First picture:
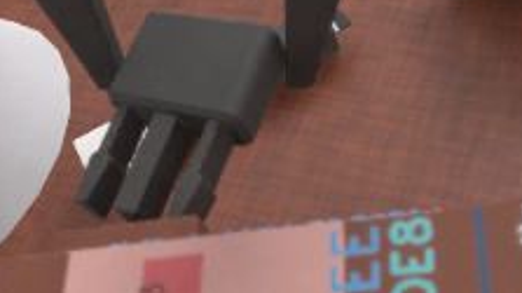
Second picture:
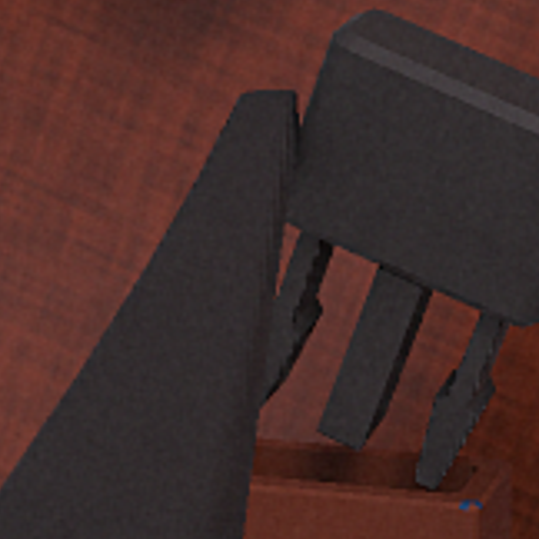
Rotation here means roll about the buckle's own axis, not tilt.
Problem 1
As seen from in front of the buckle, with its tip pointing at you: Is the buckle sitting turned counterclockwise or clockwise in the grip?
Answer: Counterclockwise
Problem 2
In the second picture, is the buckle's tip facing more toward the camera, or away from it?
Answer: Away
